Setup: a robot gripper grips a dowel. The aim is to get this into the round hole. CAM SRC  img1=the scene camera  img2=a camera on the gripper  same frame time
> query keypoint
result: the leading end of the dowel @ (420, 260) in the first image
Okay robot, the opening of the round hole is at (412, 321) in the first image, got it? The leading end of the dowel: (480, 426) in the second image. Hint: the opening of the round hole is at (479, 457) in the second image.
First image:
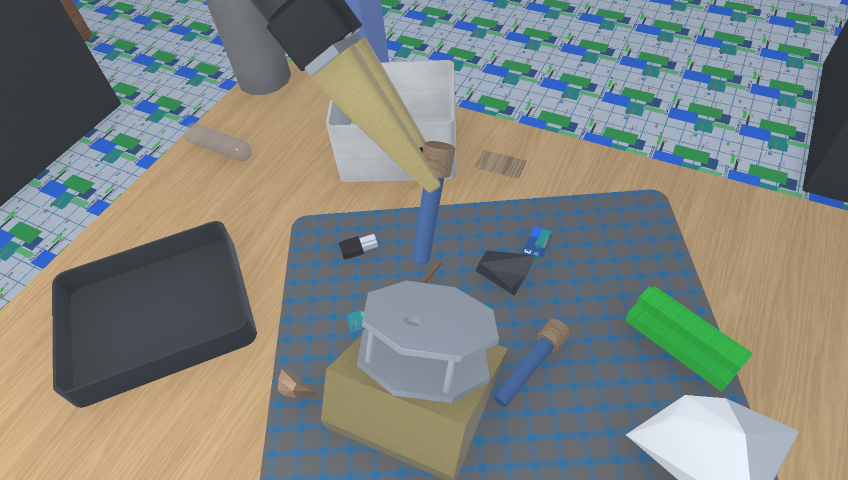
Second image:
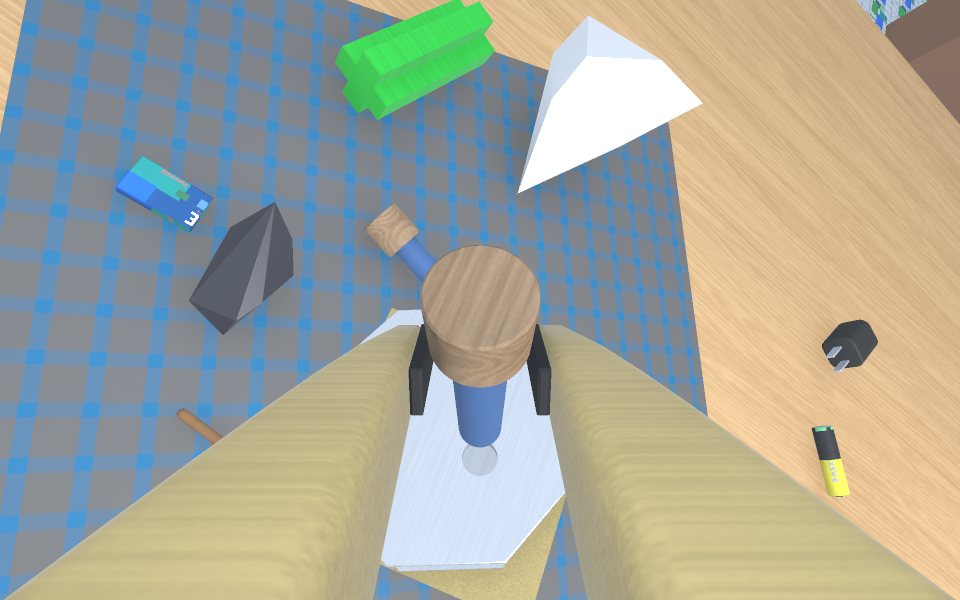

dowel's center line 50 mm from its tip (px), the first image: (431, 194)
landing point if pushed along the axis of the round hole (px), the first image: (410, 320)
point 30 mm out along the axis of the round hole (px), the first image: (418, 285)
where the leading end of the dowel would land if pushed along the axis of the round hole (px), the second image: (480, 462)
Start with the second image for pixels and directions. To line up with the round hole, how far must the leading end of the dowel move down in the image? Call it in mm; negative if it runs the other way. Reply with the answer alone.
-1.7
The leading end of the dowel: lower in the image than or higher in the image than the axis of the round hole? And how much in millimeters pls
lower, 1.7 mm
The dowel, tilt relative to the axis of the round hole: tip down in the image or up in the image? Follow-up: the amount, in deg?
0.0 degrees
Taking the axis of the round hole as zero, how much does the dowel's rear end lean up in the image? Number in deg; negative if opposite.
0.0
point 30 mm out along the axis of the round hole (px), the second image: (479, 437)
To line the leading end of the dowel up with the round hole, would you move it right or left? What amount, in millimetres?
left, 0.1 mm
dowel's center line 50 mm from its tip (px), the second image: (480, 366)
